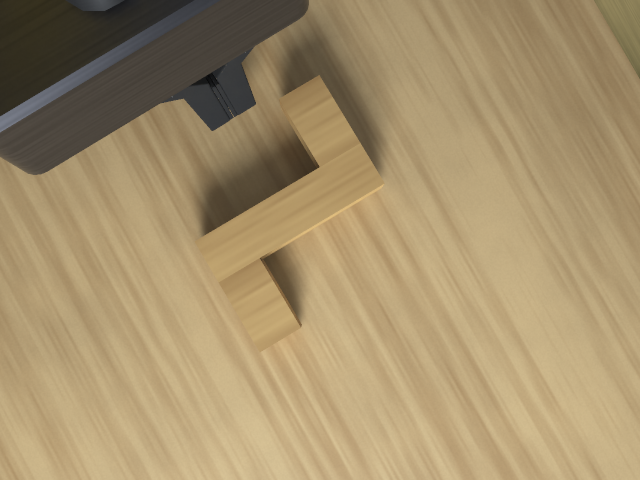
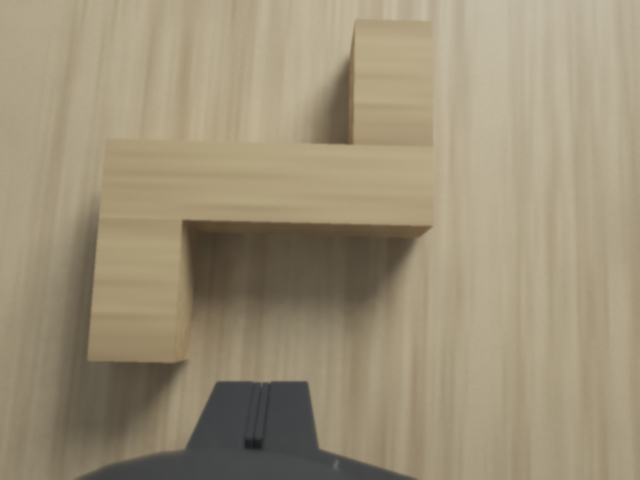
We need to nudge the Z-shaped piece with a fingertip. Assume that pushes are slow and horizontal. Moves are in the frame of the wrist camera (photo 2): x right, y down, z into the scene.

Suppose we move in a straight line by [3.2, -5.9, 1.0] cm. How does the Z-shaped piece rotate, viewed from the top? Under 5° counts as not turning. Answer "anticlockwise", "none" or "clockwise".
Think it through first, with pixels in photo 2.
The push goes from [262, 413] to [401, 156].
In photo 2, it goes mostly up.
The center of mass is at [271, 190].
The push's line passes right of the center of mass.
Pushing up, right of the center of mass, turns it counterclockwise.
Answer: anticlockwise
